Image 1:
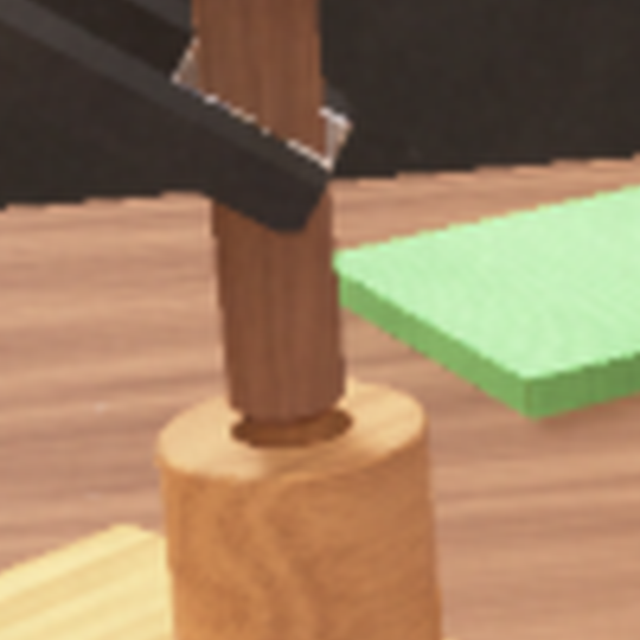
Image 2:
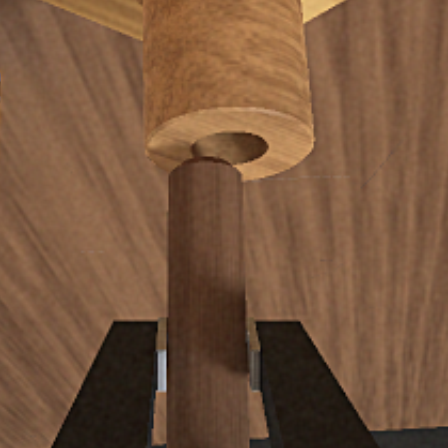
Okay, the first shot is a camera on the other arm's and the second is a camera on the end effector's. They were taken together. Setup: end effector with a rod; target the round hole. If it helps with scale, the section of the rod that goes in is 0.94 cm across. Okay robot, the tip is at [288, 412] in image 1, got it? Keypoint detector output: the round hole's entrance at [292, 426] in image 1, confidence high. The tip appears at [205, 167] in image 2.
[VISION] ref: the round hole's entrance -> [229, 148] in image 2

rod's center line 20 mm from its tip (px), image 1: [268, 172]
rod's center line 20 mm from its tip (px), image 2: [206, 323]
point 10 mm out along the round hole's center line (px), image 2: [233, 222]
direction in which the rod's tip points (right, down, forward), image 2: [0.00, -0.85, 0.53]
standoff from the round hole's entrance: 2.4 mm
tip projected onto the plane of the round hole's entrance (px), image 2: [204, 150]
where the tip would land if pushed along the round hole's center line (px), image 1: [290, 440]

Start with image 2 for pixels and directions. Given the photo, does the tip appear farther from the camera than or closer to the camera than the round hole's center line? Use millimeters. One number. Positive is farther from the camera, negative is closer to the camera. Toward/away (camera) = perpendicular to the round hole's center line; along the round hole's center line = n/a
0.1

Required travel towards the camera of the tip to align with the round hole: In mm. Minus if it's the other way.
0.1

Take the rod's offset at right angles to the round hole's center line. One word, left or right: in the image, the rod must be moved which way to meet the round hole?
right

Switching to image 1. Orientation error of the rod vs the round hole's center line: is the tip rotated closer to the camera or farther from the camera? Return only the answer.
farther

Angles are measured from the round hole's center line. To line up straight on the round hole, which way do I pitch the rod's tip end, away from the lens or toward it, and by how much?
Toward the lens, 1.7°
